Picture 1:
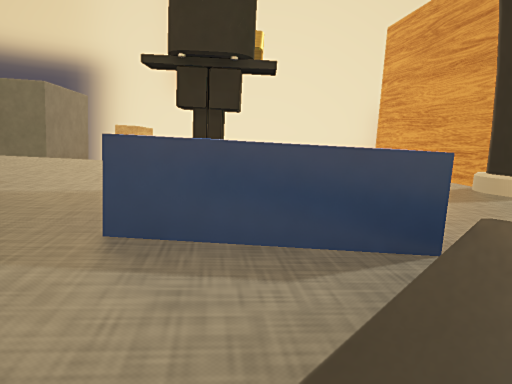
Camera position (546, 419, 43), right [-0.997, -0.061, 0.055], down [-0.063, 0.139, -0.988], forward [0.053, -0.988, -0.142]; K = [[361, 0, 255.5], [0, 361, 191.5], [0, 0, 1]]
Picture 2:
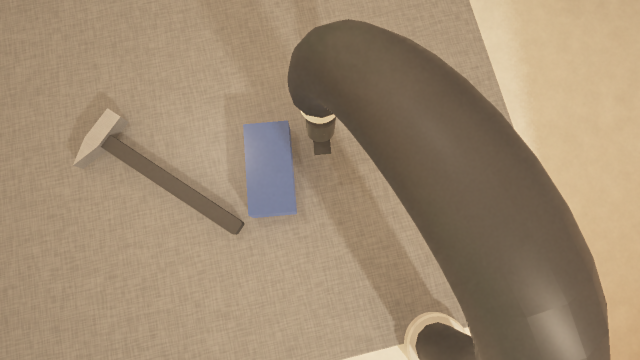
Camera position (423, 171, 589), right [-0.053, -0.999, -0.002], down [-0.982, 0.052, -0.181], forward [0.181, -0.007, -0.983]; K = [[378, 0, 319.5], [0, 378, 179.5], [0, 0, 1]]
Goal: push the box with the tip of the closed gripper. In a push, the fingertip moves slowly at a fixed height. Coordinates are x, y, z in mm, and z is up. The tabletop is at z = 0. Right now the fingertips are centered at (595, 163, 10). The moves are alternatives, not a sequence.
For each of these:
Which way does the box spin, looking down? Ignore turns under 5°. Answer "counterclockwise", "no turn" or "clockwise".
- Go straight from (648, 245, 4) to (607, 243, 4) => no turn
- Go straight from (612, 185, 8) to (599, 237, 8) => counterclockwise
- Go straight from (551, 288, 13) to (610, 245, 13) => clockwise
